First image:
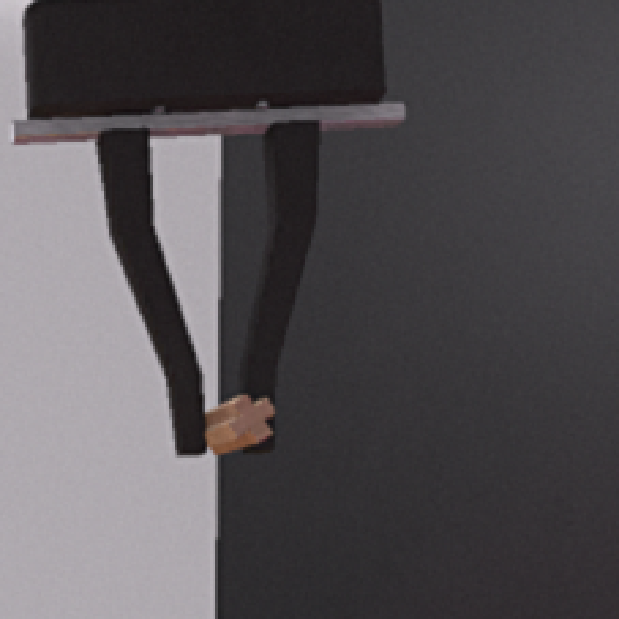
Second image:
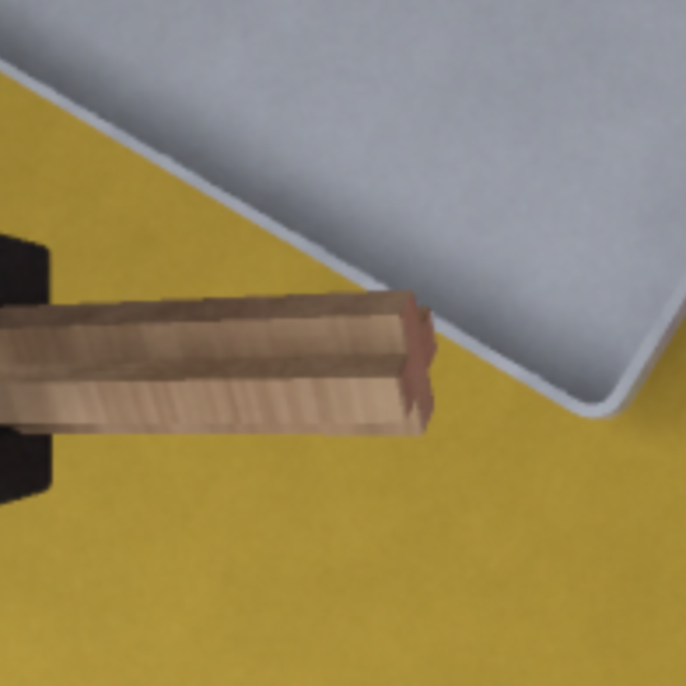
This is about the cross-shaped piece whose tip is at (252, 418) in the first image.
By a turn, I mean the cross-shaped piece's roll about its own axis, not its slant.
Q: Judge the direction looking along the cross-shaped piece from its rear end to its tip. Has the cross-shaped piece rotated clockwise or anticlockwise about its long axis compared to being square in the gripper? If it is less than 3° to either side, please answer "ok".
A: Clockwise
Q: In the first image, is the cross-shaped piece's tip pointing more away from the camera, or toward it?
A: Toward
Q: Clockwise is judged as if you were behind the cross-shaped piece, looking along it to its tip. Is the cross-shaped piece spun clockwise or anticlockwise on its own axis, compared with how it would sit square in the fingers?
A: Clockwise
